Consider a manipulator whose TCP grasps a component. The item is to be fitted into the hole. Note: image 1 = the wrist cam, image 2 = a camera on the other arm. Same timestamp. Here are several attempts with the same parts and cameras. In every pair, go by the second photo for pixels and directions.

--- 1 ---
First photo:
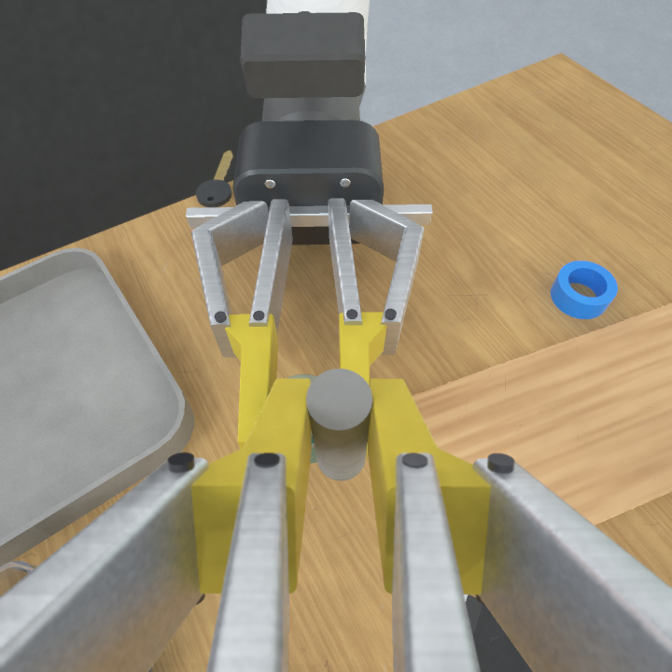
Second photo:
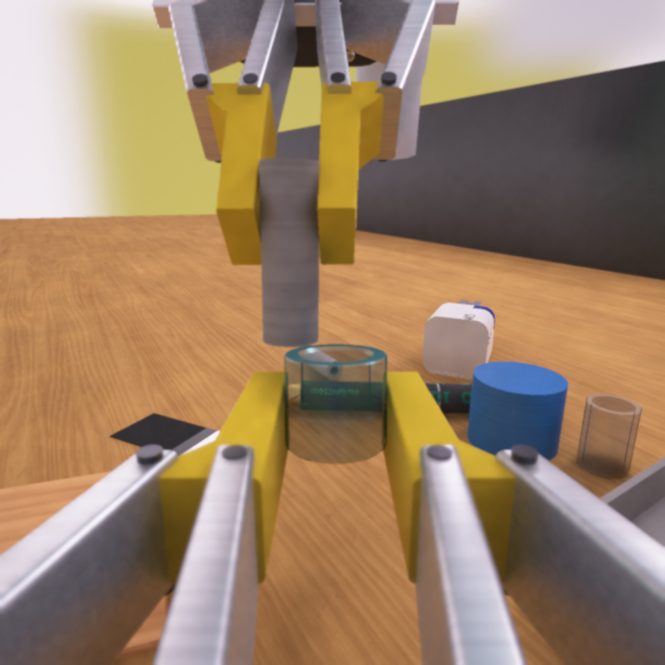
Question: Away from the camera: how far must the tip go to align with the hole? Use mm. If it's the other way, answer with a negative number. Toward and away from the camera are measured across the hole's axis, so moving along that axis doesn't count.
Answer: -16.3
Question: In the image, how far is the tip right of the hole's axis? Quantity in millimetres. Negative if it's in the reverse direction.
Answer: -12.0
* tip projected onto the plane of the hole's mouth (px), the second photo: [290, 342]
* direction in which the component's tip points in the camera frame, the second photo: [-0.01, 0.97, 0.23]

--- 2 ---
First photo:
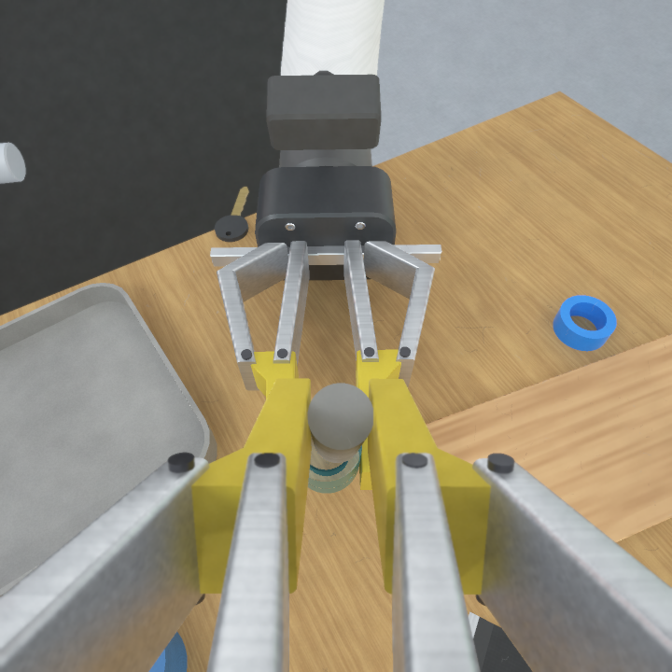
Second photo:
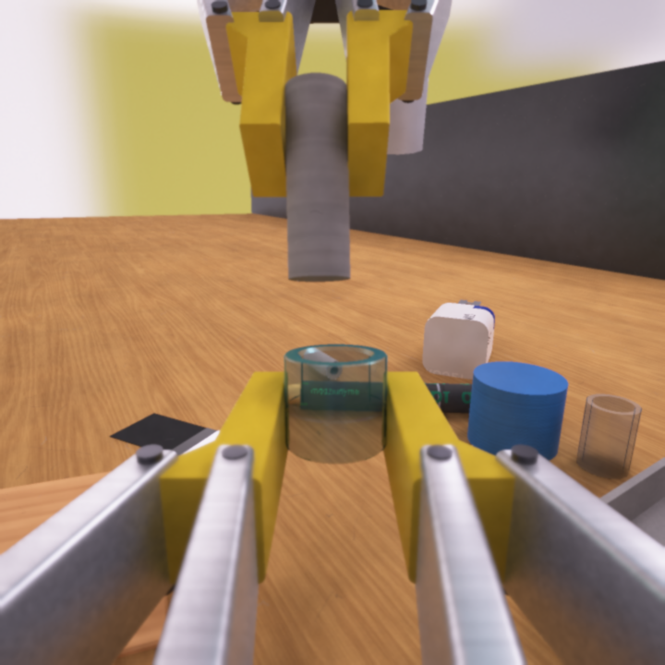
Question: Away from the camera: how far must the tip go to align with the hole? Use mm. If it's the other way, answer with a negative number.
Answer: -3.0
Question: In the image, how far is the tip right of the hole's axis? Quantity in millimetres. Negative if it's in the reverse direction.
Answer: -4.0
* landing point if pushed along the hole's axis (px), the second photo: [320, 351]
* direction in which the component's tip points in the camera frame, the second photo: [0.02, 1.00, 0.00]

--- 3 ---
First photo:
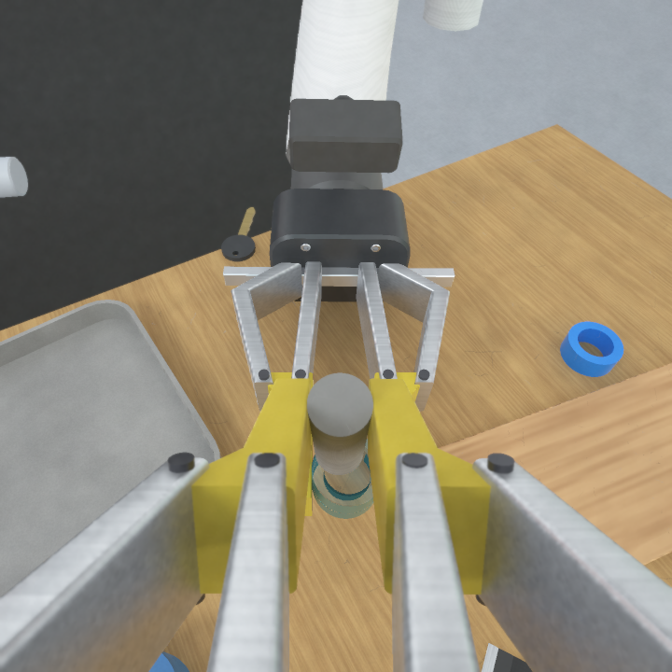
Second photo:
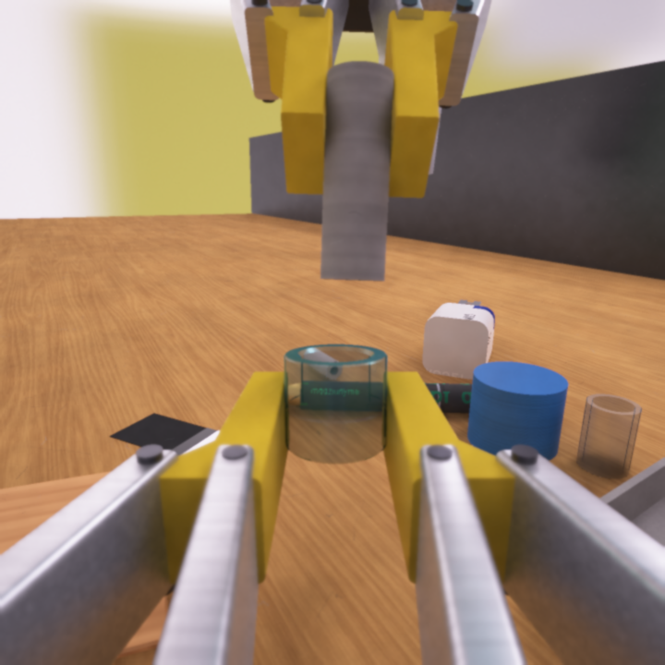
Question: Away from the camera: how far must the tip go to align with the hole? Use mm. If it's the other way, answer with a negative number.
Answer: 0.7
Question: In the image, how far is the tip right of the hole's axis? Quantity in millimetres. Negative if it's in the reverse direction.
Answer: 4.2
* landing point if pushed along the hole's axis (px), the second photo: [352, 354]
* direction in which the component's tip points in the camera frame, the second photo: [-0.04, 1.00, 0.09]

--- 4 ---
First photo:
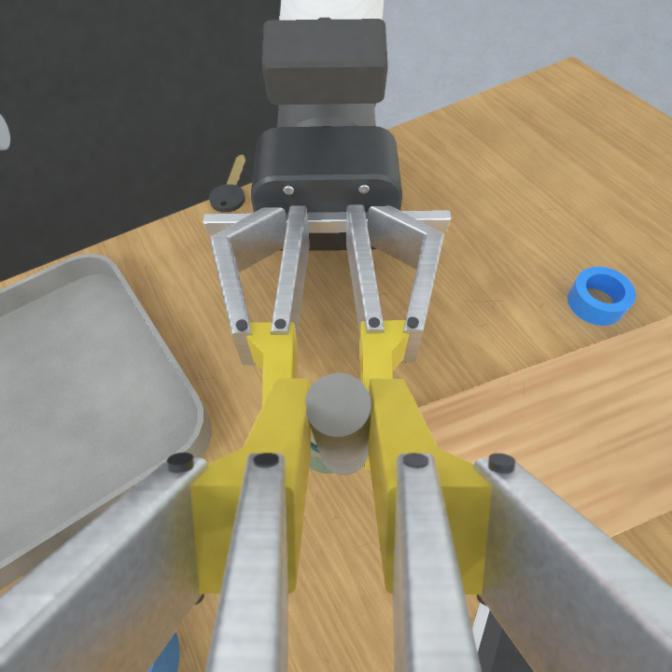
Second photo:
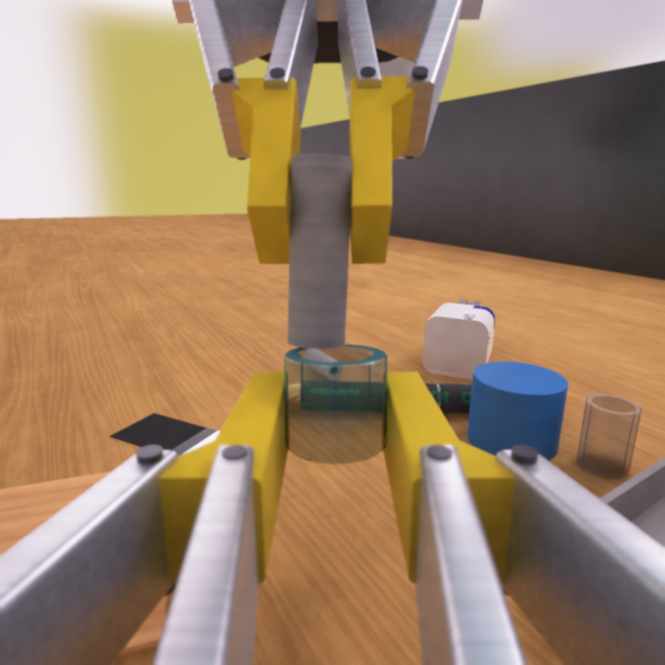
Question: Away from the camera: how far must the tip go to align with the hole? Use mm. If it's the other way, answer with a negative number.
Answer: -10.4
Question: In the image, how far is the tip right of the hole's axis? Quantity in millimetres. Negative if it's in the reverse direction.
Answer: -5.1
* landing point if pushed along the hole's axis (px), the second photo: [316, 345]
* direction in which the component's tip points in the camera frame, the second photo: [-0.04, 0.99, 0.16]

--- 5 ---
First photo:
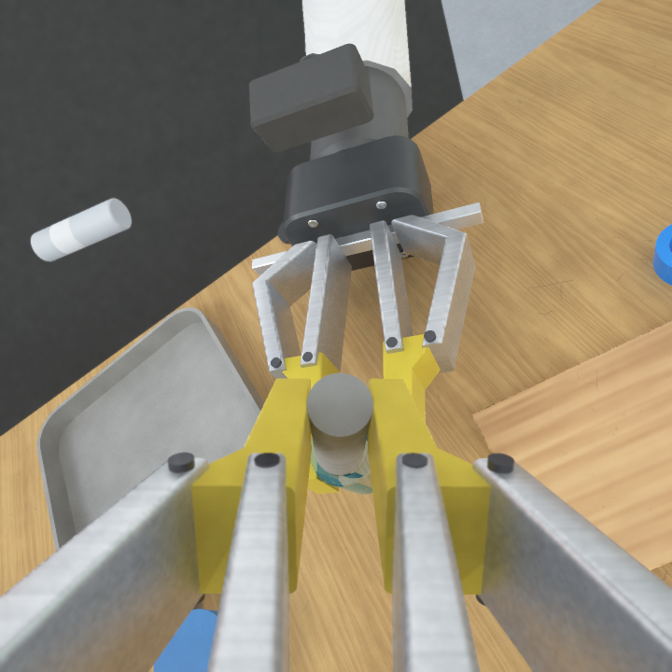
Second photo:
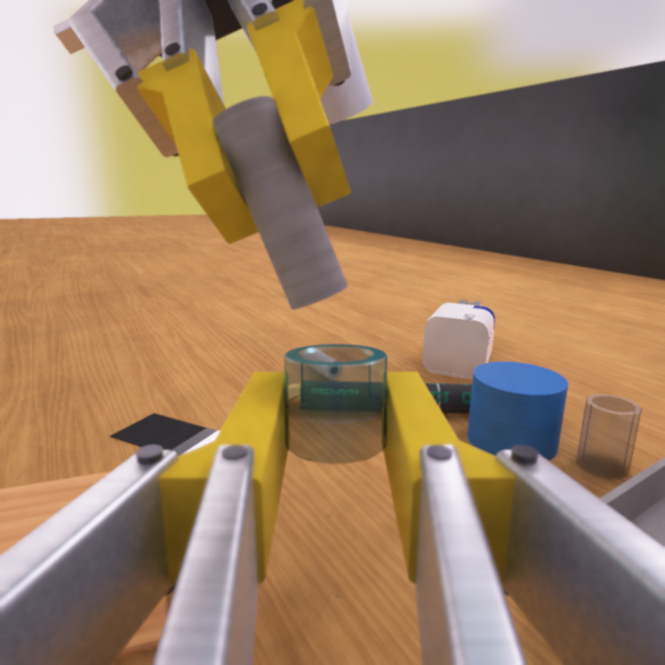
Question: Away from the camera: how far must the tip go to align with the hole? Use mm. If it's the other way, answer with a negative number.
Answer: -3.8
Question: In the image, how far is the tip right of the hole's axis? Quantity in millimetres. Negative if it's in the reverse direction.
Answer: -4.0
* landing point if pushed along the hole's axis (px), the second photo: [320, 350]
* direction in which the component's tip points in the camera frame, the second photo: [0.38, 0.91, 0.17]
